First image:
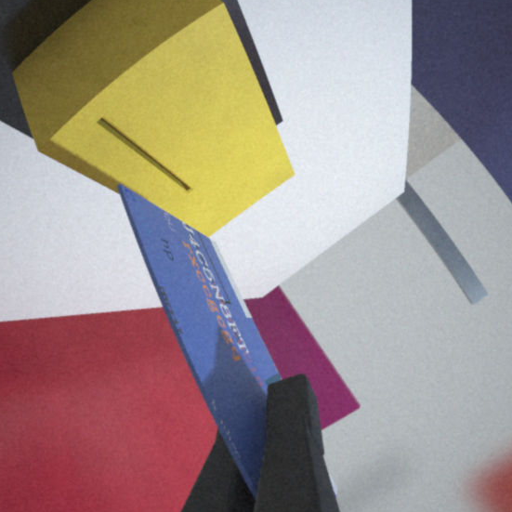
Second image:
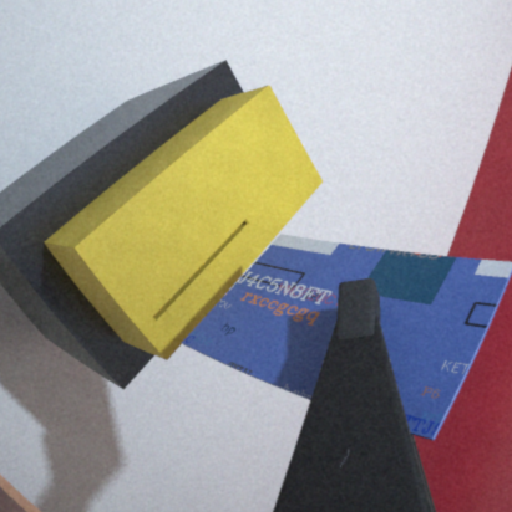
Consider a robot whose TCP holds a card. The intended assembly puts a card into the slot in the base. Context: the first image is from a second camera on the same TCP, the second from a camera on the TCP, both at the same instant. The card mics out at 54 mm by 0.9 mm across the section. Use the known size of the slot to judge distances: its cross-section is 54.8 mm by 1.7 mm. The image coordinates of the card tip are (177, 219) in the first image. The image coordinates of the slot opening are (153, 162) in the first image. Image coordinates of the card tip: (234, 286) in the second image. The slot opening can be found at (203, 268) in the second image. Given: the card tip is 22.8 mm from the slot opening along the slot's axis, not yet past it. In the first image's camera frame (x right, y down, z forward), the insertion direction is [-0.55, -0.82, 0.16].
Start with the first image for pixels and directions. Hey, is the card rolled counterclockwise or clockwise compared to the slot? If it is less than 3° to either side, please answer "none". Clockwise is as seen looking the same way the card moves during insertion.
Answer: none
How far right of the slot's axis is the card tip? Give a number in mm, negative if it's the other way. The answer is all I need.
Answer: -2.5
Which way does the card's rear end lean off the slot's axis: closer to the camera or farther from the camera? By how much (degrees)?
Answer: 0.2° closer
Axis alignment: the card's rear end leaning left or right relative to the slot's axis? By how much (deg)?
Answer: 7.5° left
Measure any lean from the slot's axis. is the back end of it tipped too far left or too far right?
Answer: left
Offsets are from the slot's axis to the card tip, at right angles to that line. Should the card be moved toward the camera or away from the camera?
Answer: away from the camera
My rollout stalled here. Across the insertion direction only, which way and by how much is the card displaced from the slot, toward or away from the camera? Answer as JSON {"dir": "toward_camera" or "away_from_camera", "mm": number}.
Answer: {"dir": "toward_camera", "mm": 5.0}
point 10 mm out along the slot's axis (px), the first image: (168, 187)
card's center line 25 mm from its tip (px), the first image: (216, 308)
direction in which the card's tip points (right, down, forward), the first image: [-0.44, -0.88, 0.18]
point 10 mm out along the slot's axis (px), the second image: (219, 269)
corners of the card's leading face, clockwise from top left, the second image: (277, 236), (278, 238), (185, 341), (183, 339)
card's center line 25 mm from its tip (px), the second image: (288, 301)
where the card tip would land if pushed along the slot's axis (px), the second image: (196, 280)
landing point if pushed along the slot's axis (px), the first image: (140, 158)
